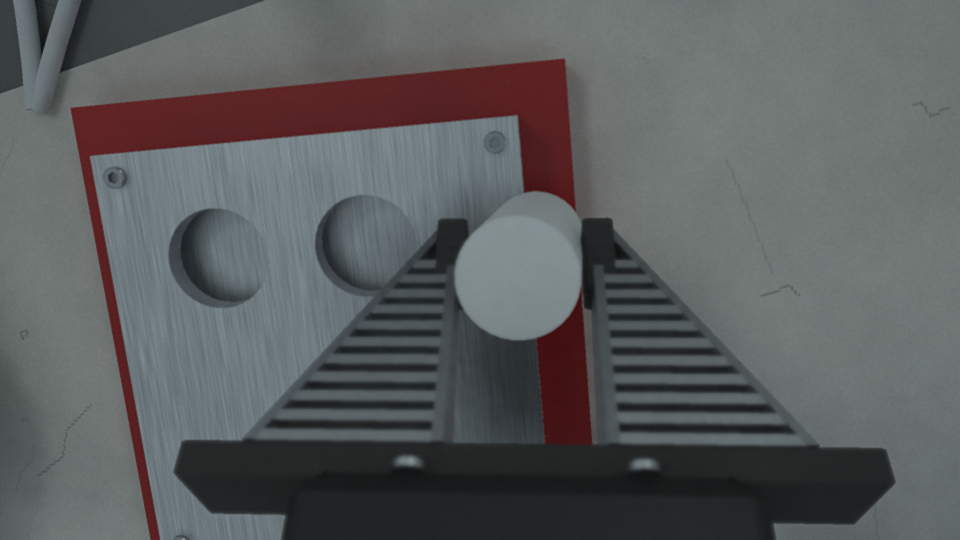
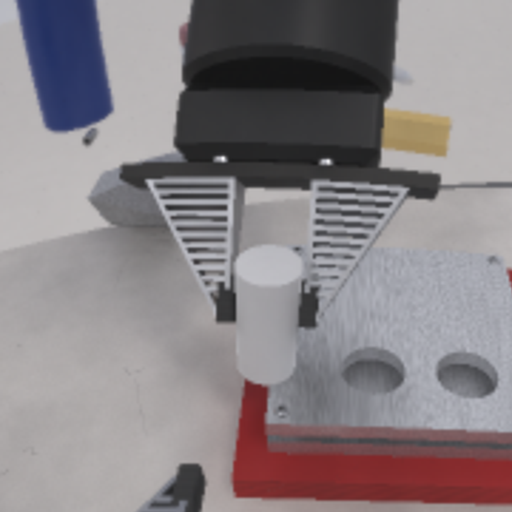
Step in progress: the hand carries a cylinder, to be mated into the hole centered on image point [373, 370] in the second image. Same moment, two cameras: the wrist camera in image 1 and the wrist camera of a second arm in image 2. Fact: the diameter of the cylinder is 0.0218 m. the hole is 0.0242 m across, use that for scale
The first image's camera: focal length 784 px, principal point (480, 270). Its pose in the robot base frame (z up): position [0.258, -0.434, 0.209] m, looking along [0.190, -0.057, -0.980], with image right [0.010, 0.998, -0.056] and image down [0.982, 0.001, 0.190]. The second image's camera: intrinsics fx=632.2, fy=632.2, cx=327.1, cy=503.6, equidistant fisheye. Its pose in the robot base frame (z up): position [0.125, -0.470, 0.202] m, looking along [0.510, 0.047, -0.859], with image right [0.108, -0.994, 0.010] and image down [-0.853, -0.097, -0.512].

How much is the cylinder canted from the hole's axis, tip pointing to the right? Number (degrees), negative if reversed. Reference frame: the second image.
-5
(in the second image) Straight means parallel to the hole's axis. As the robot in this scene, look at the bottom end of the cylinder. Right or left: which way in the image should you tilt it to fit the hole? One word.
right
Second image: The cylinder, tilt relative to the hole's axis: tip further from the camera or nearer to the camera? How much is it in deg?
further, 1°
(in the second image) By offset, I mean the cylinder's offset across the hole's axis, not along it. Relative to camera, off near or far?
Far
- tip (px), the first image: (536, 239)
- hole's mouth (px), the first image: (365, 246)
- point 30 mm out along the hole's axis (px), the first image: (335, 270)
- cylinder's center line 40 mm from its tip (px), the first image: (520, 271)
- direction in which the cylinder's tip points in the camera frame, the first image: [0.14, -0.18, 0.97]
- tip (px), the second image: (266, 363)
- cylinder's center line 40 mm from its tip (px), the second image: (268, 281)
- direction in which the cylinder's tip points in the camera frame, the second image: [-0.09, 0.50, 0.86]
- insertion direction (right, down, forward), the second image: [-0.01, 0.51, 0.86]
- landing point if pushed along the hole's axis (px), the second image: (266, 364)
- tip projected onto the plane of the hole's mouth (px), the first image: (535, 238)
